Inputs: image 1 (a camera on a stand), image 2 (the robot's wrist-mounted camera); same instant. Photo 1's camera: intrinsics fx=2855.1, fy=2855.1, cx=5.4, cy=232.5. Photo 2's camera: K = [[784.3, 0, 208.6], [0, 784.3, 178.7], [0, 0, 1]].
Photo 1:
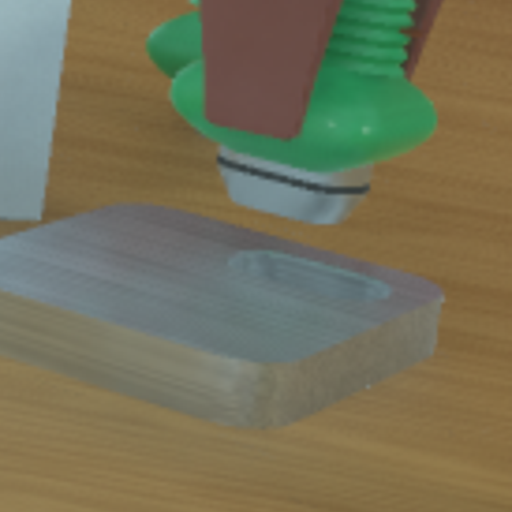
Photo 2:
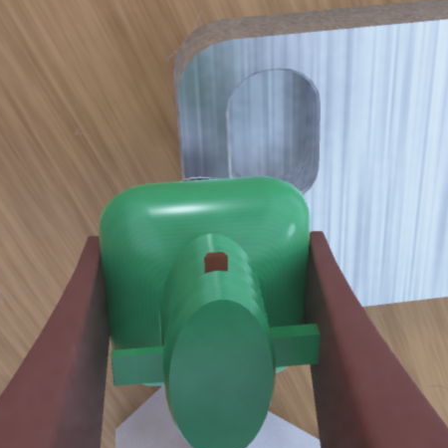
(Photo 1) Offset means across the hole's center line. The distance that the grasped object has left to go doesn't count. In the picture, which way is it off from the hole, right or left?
left

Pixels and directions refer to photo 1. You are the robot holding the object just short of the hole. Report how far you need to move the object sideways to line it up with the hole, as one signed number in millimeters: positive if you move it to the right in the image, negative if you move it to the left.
+4.9 mm
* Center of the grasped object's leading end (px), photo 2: [197, 223]
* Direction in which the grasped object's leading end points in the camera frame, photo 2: [-0.10, -0.52, 0.85]
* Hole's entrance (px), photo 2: [273, 140]
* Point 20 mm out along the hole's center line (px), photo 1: [327, 153]
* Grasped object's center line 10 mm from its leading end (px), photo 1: [296, 150]
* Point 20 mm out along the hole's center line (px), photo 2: [297, 201]
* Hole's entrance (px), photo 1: [307, 274]

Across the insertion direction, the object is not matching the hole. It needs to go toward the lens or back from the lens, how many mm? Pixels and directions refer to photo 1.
Toward the lens, 18.7 mm.

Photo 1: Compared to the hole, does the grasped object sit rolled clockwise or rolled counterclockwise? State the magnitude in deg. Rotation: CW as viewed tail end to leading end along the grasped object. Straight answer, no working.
2.0° clockwise
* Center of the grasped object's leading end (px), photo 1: [287, 208]
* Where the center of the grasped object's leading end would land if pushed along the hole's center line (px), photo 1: [282, 240]
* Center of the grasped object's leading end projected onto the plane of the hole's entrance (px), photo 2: [194, 207]
